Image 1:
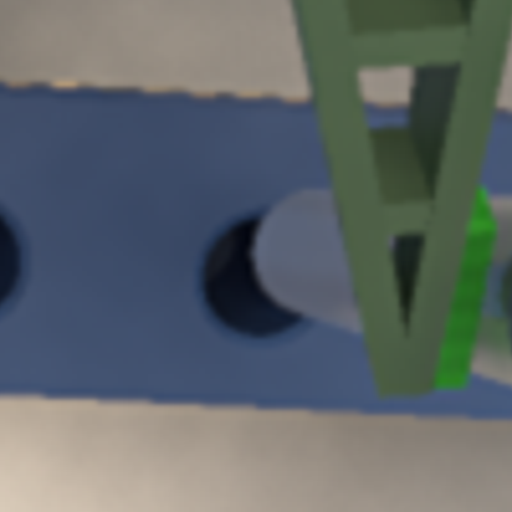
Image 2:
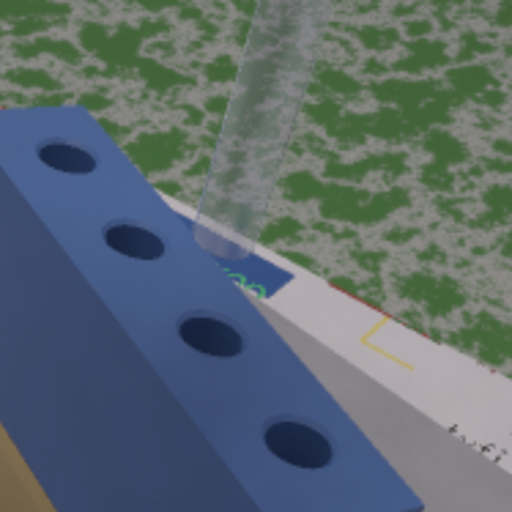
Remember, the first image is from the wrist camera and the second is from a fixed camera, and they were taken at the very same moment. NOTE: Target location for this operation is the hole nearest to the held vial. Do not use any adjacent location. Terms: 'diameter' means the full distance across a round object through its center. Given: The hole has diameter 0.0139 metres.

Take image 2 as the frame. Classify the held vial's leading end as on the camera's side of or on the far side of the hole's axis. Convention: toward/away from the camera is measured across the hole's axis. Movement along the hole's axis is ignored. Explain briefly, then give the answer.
Image 2: tip at (223,240), hole at (212,333)
Image 1: tip at (315,251), hole at (264,278)
Let g be the gap along the axis, d the offset away from image 2's camera, and s the offset to the right in image 2
s ≈ -3.8 mm
In image 2 it looks 18.1 mm out along the axis: 0.82 g + 0.57 d = 18.1
In image 1 it looks 3.4 mm out along the axis: 0.25 g + 0.93 d - 0.29 s = 3.4
Solving: g = 25.0 mm, d = -4.3 mm
Answer: camera's side
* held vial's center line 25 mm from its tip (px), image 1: (367,261)
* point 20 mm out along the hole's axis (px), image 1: (305,299)
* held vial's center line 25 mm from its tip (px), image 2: (254,138)
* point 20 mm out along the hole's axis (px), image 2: (237,256)
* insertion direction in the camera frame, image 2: [-0.24, 0.78, 0.58]
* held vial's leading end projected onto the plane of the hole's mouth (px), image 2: (191,338)
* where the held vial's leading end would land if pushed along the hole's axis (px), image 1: (262,229)
